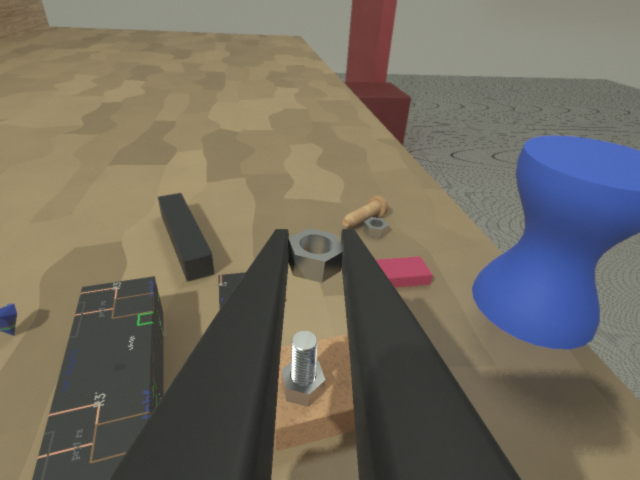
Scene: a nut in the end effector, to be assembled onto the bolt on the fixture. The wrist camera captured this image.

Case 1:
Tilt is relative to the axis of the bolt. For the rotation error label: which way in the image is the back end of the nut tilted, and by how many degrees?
Right, 3°
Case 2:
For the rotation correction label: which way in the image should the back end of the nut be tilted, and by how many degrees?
Left, 3°
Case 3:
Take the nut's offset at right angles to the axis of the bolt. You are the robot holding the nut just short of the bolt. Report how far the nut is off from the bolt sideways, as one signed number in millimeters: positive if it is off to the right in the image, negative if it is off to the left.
+2.2 mm
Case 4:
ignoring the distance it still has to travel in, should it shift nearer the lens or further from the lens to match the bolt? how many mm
nearer the lens, 1.4 mm
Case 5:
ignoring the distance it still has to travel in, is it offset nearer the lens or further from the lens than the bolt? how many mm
further from the lens, 1.4 mm
